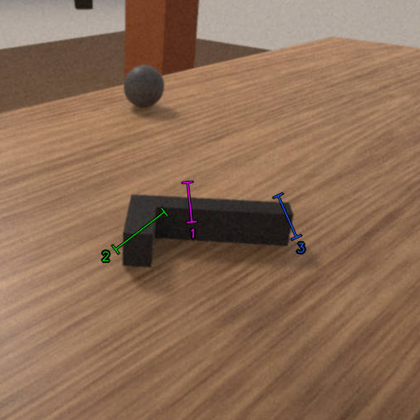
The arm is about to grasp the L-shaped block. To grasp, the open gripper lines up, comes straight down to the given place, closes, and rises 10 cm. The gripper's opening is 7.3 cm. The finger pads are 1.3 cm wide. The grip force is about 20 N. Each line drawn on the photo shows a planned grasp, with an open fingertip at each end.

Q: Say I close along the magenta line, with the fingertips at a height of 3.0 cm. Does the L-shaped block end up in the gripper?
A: No
